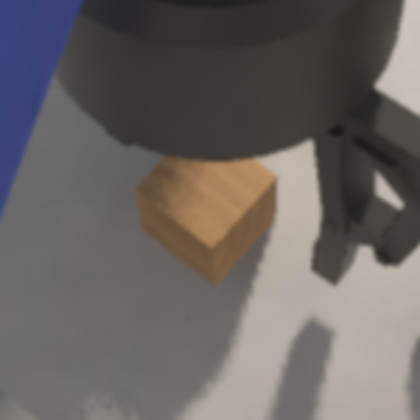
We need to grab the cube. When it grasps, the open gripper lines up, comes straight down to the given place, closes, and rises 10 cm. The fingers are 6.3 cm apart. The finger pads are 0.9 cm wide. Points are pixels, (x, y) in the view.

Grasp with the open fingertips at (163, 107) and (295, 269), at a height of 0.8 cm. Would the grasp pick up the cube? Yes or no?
Yes
